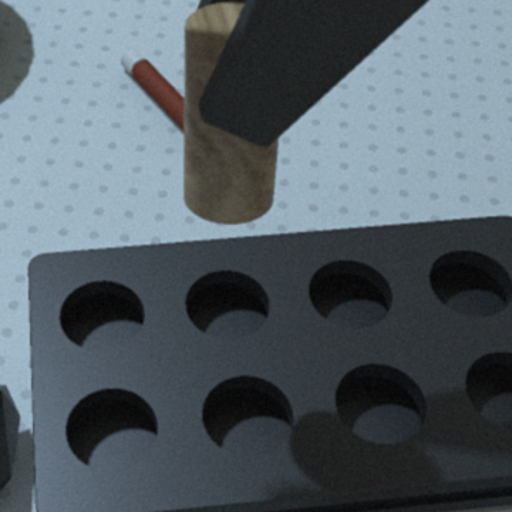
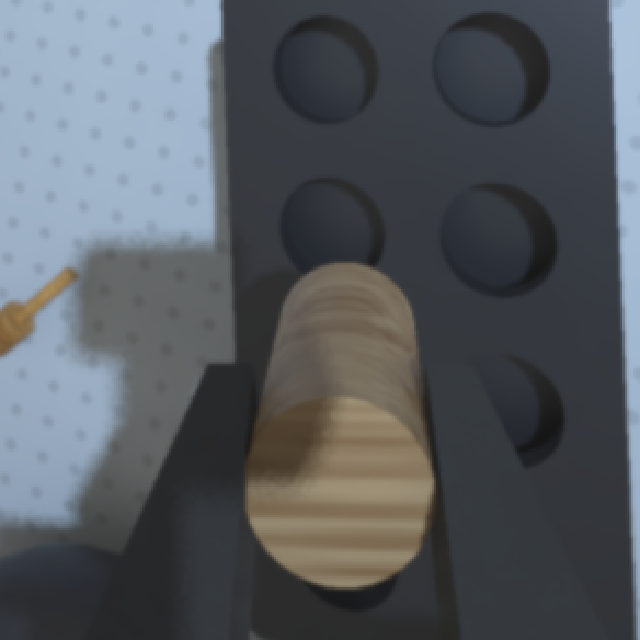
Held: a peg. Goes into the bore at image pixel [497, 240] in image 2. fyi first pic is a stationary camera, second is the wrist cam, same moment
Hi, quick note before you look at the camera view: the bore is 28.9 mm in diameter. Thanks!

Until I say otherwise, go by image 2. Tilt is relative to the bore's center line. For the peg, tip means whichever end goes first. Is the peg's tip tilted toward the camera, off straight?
No.
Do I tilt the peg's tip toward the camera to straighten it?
Yes.
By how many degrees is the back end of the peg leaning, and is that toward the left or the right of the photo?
11°, toward the right.
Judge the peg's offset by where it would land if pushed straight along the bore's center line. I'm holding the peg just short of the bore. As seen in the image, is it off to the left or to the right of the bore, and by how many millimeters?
To the left, 22 mm
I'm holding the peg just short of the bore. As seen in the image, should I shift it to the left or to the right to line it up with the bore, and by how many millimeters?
To the right, 22 mm
